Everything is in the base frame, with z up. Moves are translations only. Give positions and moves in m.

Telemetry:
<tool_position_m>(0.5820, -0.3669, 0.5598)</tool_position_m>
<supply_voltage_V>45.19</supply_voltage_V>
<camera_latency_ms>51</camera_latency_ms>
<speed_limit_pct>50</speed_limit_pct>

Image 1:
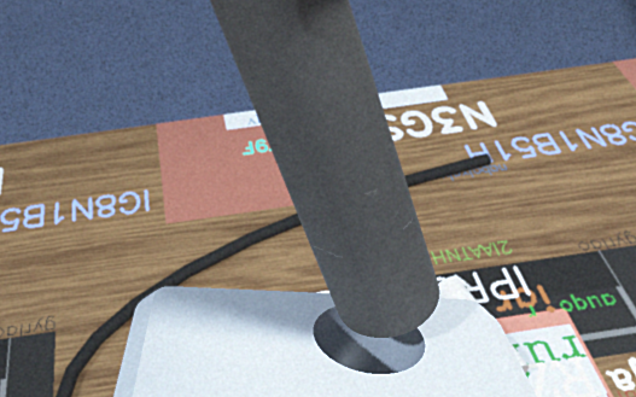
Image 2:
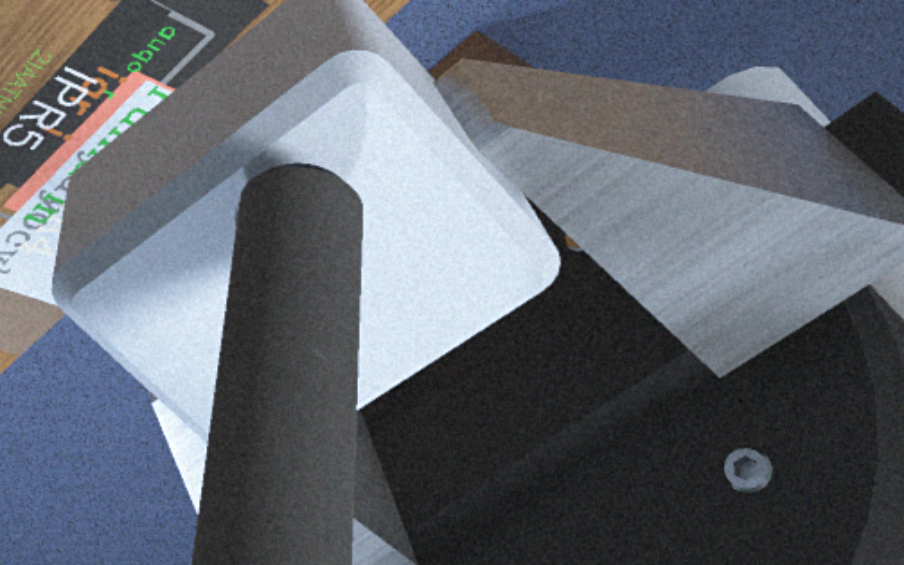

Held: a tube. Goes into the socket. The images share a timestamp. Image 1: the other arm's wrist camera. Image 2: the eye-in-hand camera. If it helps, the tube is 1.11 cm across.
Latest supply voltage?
45.19 V
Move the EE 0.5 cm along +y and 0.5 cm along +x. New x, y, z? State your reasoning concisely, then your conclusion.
Now at (0.5820, -0.3669, 0.5598)
Move by (0.0050, 0.0050, 0.0000)
x: 0.5820 + 0.0050 = 0.5870
y: -0.3669 + 0.0050 = -0.3619
z: 0.5598 + 0.0000 = 0.5598
Final answer: (0.5870, -0.3619, 0.5598)
